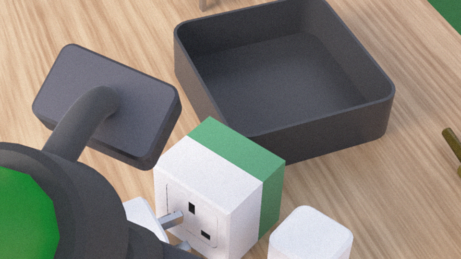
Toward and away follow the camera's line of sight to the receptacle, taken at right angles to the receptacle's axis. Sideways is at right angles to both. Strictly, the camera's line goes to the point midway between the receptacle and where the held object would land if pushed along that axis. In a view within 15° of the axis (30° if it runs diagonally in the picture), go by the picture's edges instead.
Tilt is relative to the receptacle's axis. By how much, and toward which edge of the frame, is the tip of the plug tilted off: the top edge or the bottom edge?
20° toward the bottom edge

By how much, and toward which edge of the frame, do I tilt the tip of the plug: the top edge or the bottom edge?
20° toward the top edge

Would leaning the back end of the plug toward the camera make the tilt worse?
No

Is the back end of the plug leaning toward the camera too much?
No
